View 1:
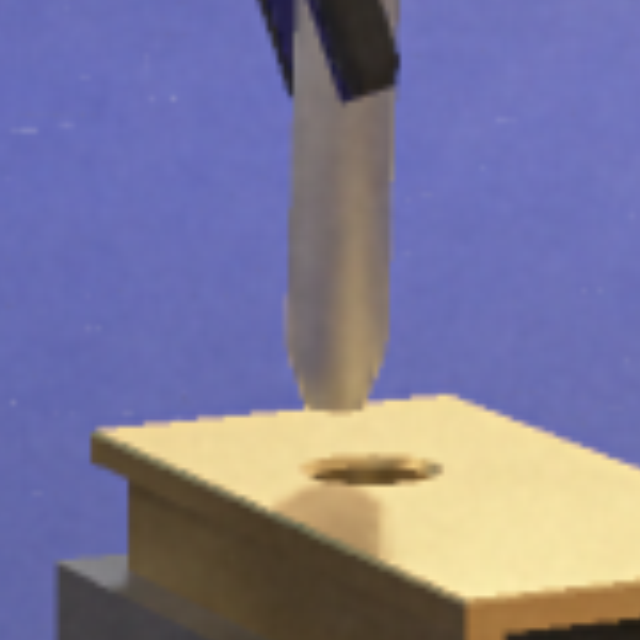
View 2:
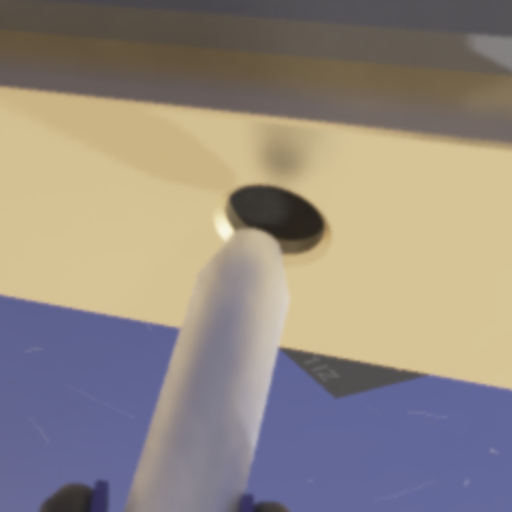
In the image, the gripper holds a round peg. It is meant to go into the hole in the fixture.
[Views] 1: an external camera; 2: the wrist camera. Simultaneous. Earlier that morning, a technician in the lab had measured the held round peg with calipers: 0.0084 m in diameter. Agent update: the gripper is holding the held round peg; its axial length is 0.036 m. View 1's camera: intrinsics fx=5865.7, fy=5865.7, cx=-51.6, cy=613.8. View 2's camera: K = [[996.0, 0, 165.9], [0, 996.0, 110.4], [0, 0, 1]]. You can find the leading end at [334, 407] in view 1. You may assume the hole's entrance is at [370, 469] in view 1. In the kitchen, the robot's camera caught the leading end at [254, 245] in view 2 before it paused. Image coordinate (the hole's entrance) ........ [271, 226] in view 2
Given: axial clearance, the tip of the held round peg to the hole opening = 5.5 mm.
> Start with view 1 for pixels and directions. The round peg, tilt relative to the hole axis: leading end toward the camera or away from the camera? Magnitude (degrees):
toward, 3 deg

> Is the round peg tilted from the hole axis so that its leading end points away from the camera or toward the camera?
toward

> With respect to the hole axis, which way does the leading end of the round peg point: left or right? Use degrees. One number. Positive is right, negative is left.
-2

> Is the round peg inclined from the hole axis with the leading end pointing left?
yes

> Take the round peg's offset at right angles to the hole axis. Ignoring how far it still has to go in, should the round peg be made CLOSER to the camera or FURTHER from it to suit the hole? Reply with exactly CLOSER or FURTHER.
FURTHER
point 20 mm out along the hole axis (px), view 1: [371, 230]
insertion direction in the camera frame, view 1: [0.02, 0.97, 0.23]
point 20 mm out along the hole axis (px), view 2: [216, 399]
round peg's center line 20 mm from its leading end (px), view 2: [200, 443]
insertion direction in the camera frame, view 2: [0.31, -0.65, 0.69]
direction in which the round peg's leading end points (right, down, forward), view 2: [0.27, -0.69, 0.67]
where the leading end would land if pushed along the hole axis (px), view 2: [268, 202]
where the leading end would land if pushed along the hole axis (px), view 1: [334, 473]
